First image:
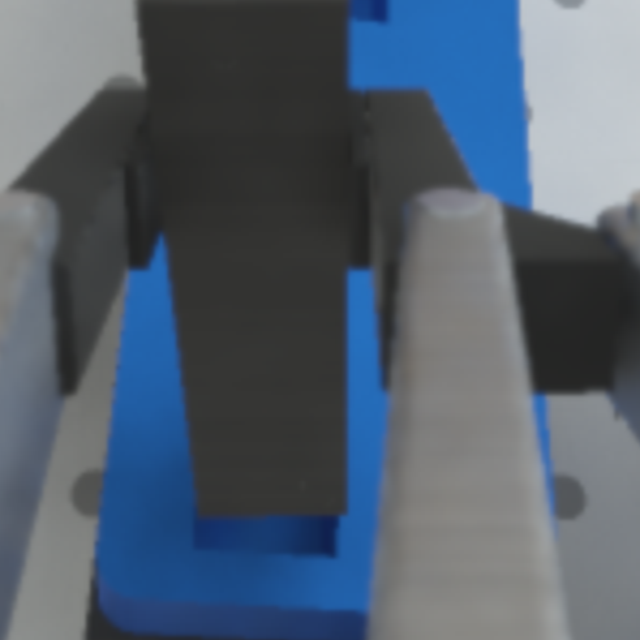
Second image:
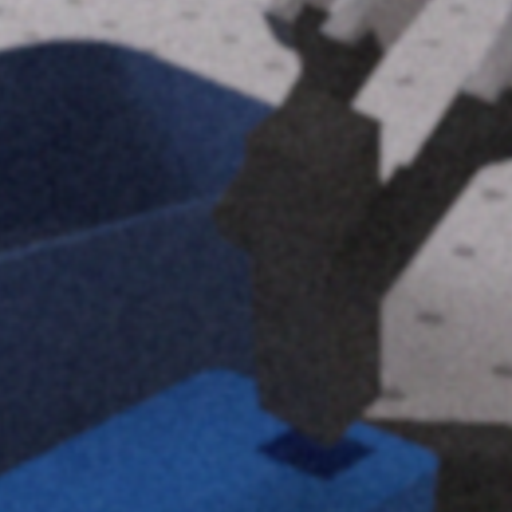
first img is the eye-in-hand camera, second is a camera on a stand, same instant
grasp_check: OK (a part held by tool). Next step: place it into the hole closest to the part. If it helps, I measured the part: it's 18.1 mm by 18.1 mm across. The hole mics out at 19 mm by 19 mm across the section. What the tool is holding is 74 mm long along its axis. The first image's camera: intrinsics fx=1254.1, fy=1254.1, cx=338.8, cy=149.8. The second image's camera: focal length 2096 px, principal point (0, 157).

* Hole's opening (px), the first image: (269, 481)
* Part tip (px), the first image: (275, 455)
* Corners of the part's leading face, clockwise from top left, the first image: (208, 399), (345, 398), (347, 516), (197, 517)
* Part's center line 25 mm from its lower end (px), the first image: (267, 321)
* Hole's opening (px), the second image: (315, 449)
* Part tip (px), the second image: (319, 403)
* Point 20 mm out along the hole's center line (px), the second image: (321, 363)
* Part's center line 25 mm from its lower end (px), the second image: (317, 316)
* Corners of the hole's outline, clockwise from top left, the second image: (251, 450), (305, 419), (380, 449), (326, 482)
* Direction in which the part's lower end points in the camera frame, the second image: [0.11, 0.76, 0.64]
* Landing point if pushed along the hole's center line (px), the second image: (316, 450)
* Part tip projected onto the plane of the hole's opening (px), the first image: (266, 481)
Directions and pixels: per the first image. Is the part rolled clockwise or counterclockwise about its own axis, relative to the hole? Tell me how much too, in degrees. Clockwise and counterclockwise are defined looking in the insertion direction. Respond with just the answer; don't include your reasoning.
0°
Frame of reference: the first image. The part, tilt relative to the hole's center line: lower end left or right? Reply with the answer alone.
Right
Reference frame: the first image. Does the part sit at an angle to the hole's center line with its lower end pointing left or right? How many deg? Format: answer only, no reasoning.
13° right
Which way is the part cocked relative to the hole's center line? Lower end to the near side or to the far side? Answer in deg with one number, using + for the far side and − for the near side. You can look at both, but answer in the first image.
-16
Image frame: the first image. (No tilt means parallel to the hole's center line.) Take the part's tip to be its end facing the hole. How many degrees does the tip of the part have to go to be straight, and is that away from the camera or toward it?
16°, away from the camera
